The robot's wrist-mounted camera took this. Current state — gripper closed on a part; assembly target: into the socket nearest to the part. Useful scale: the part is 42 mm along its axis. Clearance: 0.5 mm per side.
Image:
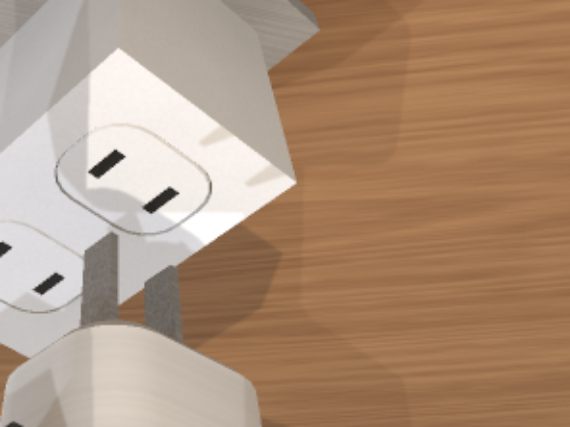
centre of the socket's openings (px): (133, 182)
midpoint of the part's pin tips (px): (131, 257)
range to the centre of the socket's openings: 11.7 cm
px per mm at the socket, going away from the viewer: 4.2
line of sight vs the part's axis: 56°
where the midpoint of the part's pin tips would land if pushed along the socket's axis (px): (133, 195)

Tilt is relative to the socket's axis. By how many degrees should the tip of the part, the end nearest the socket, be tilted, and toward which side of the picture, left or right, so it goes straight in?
2° to the right

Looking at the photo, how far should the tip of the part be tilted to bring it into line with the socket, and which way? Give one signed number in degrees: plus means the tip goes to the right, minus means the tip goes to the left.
2°

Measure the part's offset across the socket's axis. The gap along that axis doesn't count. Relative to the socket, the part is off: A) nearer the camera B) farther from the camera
B

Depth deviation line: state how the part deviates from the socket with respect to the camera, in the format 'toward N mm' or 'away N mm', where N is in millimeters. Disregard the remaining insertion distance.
away 3.1 mm

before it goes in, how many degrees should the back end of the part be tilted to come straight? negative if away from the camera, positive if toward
+3°

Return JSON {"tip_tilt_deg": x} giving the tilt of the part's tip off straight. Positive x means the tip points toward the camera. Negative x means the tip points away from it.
{"tip_tilt_deg": 3}
